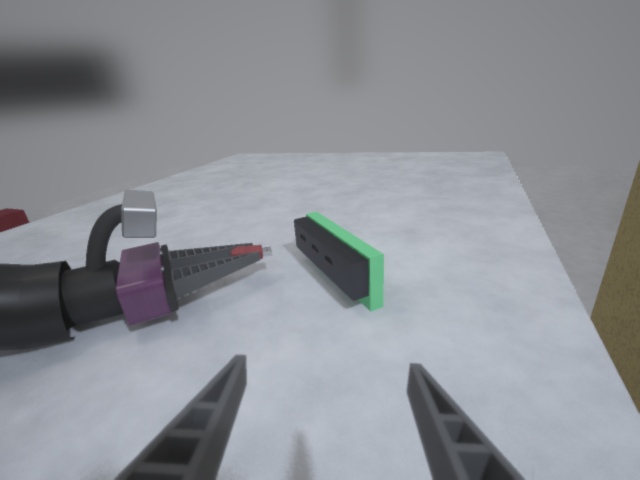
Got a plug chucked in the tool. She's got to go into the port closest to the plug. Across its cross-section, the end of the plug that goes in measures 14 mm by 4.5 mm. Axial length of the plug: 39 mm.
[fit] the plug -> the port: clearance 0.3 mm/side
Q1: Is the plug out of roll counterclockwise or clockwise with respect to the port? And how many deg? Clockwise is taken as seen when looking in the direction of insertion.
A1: Unclear from this view: somewhere between 15° clockwise and 19° counterclockwise. A closer look or another angle would help.
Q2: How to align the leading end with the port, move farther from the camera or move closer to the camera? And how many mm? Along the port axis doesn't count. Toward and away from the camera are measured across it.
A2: Unclear from this view: somewhere between 10.0 mm closer and 3.0 mm farther. I'd look again from closer, or from another side.
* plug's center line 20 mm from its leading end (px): [251, 252]
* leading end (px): [271, 250]
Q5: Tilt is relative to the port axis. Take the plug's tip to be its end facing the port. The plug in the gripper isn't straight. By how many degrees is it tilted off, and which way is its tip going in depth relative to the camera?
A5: 9°, tip toward the camera
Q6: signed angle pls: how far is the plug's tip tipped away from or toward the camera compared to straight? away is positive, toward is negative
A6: -9°
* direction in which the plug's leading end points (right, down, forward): [0.97, -0.09, 0.21]
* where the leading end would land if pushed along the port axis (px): [301, 242]
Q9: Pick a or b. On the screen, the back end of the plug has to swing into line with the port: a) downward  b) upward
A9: a
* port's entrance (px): [303, 237]
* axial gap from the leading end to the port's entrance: 33.0 mm
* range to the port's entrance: 33.9 cm
